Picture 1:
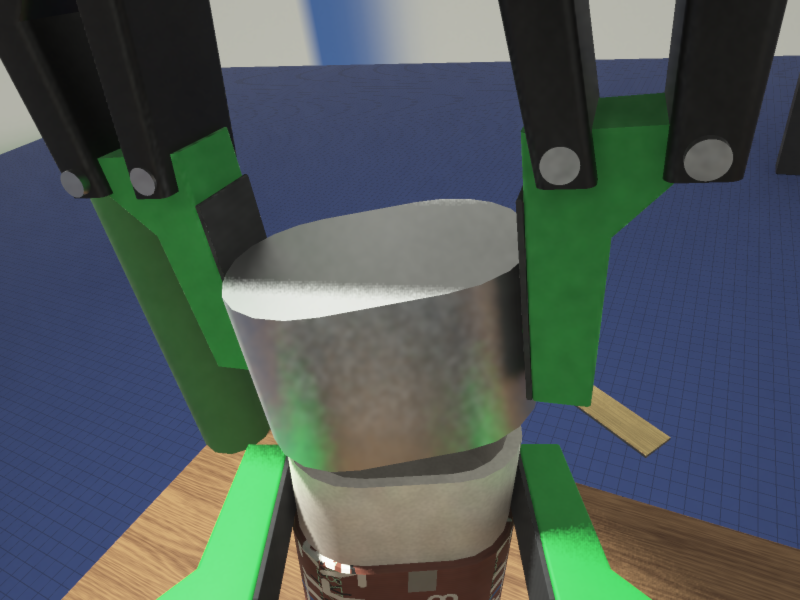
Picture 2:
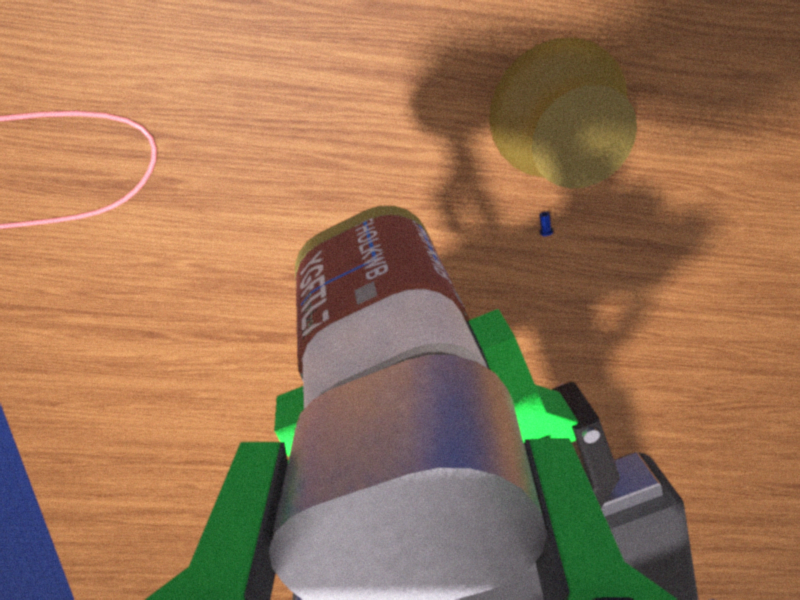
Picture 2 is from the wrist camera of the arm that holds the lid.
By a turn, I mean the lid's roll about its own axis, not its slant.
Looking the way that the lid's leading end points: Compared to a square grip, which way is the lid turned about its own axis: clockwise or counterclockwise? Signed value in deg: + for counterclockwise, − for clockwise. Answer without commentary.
25

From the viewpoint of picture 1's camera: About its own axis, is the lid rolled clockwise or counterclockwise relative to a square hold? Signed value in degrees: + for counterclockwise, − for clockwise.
25

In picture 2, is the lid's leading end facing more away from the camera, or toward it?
Away

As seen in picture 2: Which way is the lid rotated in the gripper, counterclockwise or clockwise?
Counterclockwise
